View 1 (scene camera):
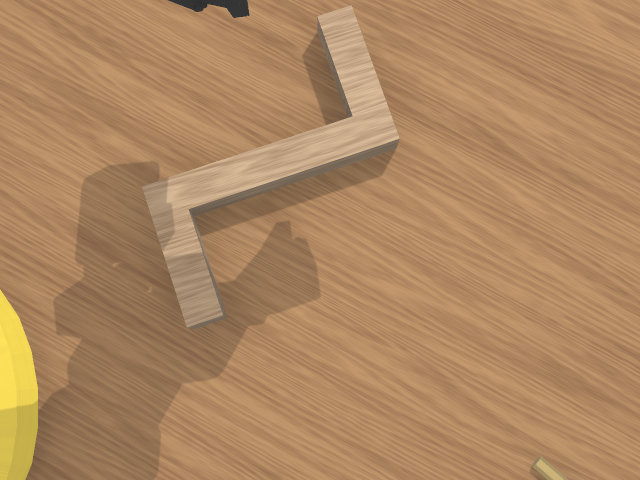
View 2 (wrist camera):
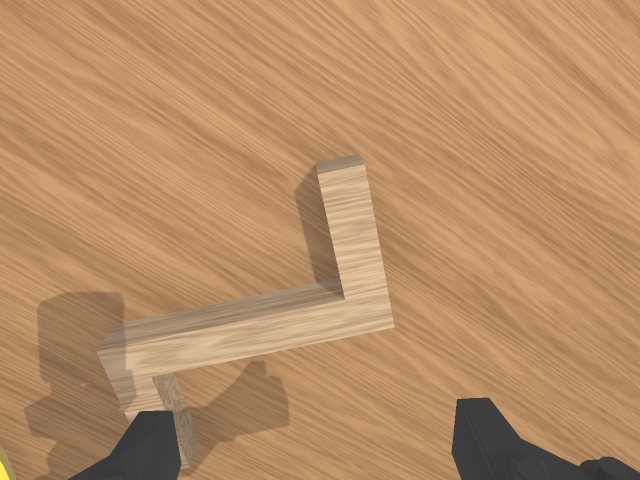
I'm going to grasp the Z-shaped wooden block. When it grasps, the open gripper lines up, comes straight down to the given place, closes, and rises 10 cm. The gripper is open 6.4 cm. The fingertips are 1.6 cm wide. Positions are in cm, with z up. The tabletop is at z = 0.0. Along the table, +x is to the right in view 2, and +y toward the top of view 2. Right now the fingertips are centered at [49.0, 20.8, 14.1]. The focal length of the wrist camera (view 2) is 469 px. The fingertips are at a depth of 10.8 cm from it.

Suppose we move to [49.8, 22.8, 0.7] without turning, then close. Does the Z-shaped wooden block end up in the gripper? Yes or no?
Yes

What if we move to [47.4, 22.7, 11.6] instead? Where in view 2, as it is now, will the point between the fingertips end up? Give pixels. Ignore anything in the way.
[255, 308]

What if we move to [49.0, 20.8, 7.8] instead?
[312, 300]

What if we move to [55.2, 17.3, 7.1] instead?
[467, 367]

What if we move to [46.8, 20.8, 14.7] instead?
[216, 454]

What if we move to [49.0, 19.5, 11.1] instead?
[314, 393]

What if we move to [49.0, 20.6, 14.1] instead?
[316, 440]
